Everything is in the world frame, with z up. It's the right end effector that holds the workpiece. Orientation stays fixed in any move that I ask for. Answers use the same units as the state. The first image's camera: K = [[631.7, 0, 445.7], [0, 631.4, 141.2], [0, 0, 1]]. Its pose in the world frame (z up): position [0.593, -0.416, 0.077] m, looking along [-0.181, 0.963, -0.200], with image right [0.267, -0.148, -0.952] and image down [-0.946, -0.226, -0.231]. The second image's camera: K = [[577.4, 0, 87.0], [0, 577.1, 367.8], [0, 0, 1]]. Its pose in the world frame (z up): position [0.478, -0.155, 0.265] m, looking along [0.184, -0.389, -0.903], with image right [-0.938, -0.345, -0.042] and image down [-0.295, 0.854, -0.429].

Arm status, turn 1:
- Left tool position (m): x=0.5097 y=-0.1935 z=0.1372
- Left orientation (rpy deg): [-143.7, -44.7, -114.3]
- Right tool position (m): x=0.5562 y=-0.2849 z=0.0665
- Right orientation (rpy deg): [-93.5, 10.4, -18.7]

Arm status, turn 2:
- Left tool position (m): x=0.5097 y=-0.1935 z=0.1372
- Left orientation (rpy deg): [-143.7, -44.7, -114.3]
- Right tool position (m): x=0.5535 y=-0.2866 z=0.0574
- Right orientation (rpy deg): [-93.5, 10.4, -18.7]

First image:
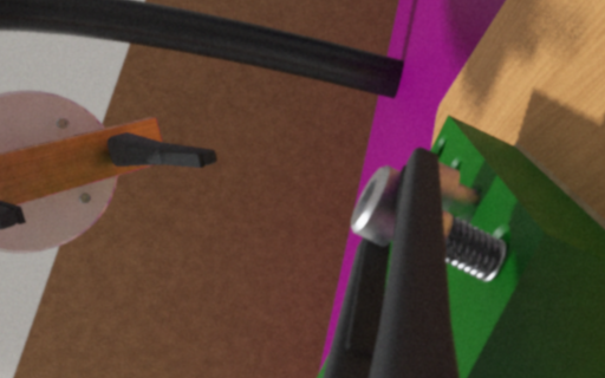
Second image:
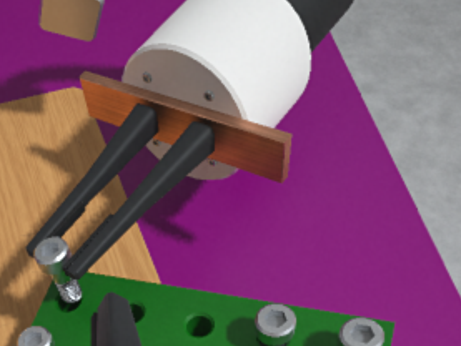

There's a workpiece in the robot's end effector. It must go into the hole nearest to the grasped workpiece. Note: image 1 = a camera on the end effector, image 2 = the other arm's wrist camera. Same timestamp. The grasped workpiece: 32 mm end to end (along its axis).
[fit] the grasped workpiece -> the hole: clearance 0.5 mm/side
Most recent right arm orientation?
[-93.5, 10.4, -18.7]
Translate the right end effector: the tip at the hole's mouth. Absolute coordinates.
x=0.5545 y=-0.2832 z=0.0567
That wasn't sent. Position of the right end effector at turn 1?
x=0.5562 y=-0.2849 z=0.0665
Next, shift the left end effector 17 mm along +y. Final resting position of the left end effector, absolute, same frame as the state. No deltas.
x=0.5097 y=-0.1765 z=0.1372
